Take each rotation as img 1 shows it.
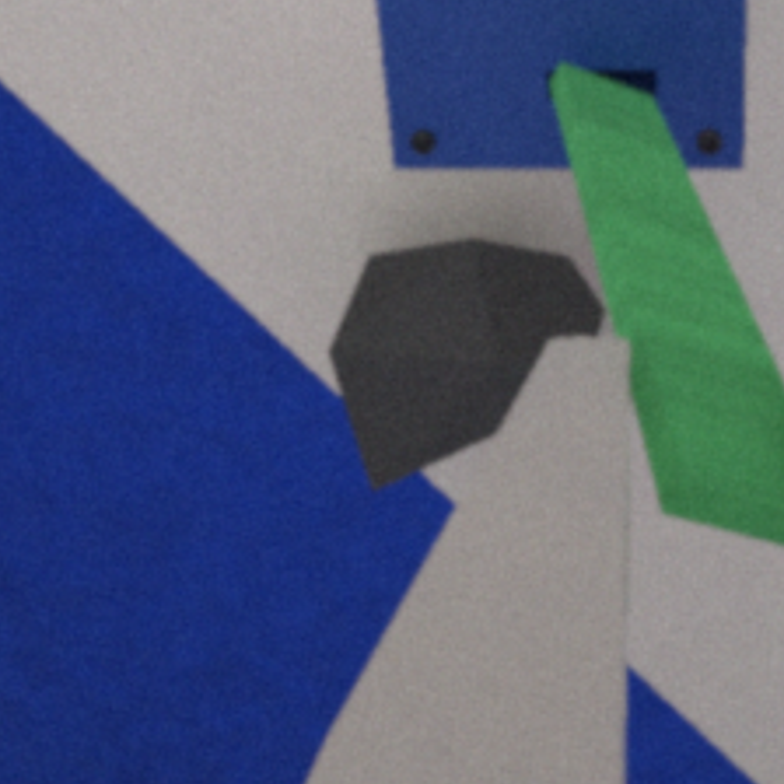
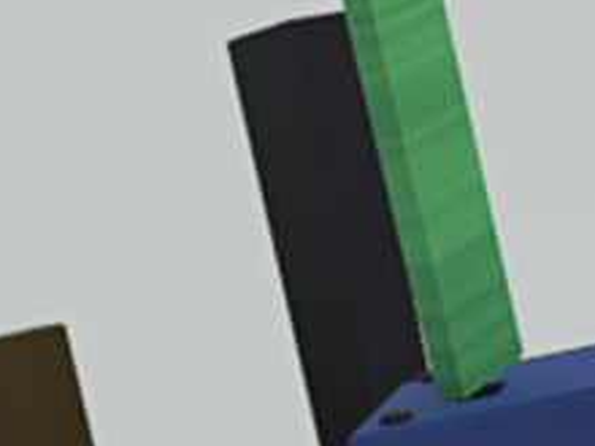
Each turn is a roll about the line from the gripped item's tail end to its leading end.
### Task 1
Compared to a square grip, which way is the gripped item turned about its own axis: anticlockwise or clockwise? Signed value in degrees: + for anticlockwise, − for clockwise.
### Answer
-28
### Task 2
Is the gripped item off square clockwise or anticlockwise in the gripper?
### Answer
Clockwise
